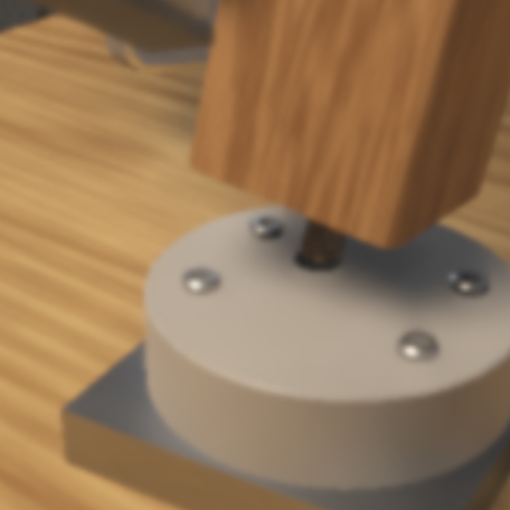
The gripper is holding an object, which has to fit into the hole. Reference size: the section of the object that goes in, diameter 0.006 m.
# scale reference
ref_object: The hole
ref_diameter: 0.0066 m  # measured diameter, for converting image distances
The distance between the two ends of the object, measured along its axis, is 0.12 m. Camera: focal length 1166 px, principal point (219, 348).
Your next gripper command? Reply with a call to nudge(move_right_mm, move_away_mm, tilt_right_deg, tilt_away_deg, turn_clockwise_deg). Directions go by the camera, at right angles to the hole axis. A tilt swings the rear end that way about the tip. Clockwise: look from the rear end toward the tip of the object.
nudge(-0.3, -0.1, -10, -4, 0)
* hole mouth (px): (318, 259)
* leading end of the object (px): (320, 253)
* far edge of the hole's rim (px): (318, 248)
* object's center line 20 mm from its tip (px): (354, 115)
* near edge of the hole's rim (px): (317, 271)
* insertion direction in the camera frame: [0.00, 0.84, 0.55]
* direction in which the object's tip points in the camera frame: [-0.18, 0.85, 0.49]
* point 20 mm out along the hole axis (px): (325, 123)
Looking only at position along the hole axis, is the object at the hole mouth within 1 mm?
yes
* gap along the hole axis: 0.9 mm
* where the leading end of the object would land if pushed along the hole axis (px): (319, 259)
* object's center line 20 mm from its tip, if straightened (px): (328, 116)
